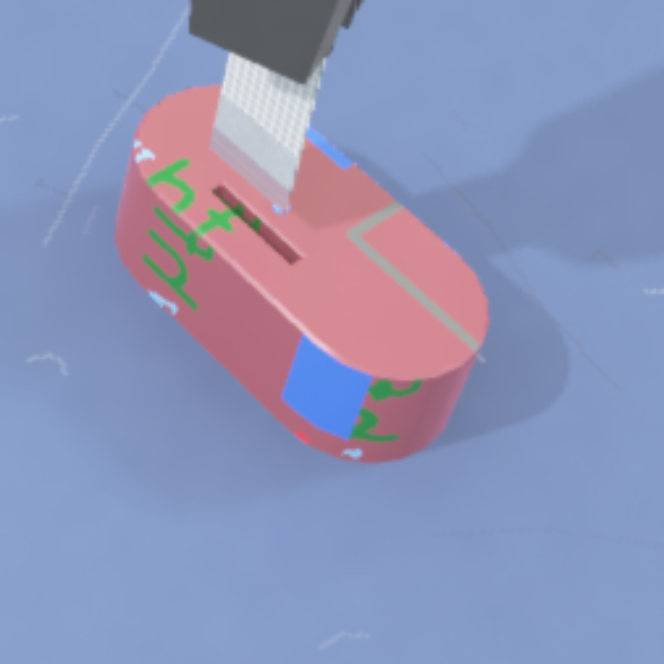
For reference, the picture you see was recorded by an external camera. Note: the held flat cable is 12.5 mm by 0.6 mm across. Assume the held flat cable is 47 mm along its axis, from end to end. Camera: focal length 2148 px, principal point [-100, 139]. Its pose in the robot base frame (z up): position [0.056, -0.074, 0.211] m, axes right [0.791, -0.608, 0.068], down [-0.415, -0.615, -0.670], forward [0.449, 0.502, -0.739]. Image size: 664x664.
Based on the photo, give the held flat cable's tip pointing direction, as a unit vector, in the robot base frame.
[0.05, 0.00, -1.00]
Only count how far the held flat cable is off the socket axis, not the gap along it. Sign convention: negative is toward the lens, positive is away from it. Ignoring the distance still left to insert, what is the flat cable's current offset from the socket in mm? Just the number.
1
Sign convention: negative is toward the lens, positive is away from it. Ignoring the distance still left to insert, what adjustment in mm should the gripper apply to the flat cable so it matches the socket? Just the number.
-1
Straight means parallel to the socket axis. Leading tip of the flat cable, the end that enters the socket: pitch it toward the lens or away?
Toward the lens
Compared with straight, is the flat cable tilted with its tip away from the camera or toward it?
It's tilted with its tip away from the camera.
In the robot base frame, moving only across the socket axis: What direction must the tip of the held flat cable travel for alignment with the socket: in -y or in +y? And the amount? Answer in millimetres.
3 mm -y
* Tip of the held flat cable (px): [247, 179]
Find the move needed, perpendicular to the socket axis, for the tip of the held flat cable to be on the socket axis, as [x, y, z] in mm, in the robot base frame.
[0.2, -2.8, 0.0]
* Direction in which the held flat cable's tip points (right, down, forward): [-0.03, 0.65, 0.76]
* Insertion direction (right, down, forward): [-0.07, 0.67, 0.74]
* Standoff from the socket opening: 5 mm
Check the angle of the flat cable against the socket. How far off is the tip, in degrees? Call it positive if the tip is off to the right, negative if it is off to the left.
+2°
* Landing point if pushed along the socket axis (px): [239, 208]
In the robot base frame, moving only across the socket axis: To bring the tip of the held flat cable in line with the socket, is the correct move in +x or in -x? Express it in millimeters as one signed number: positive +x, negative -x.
0
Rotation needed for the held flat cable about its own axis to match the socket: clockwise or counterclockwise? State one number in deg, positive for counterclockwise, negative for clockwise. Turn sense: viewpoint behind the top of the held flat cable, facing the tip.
-1
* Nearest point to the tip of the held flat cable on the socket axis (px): [265, 193]
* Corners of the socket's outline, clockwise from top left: [211, 189], [222, 182], [303, 256], [291, 263]
